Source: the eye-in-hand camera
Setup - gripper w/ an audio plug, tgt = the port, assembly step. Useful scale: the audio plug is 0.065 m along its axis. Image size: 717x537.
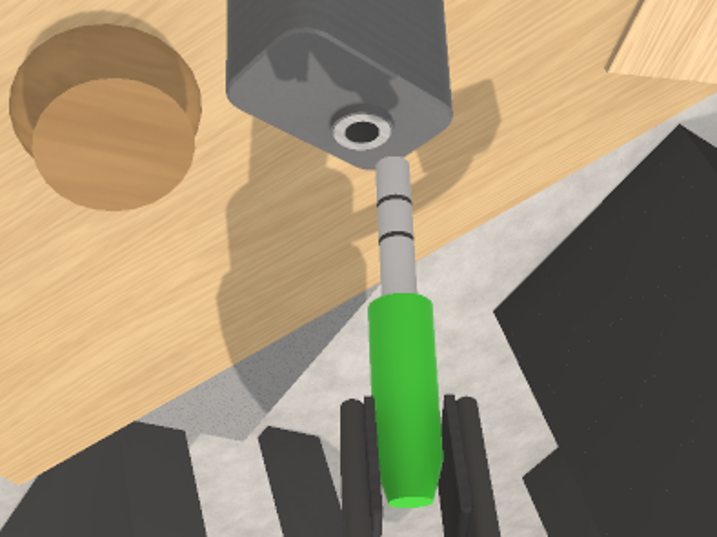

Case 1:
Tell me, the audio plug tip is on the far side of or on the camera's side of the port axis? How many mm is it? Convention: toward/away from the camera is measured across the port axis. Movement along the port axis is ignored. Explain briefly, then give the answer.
Tip at [392, 162], port at [362, 132]
Gap along the axis ≈ 9.2 mm
Pushed straight in, it lands at [389, 120]
Its miss has a component of 10.0 px towards the camera
Scale that way ≈ 3.29 px/mm
Offset = 10.0 / 3.29 = 3.0 mm
Final answer: Camera's side, 3.0 mm

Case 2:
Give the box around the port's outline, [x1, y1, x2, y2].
[344, 121, 379, 143]

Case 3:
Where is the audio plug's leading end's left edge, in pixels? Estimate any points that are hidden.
[380, 162]

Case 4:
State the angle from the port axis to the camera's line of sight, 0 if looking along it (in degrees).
53 deg

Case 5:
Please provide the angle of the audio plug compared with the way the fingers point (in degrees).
23 deg
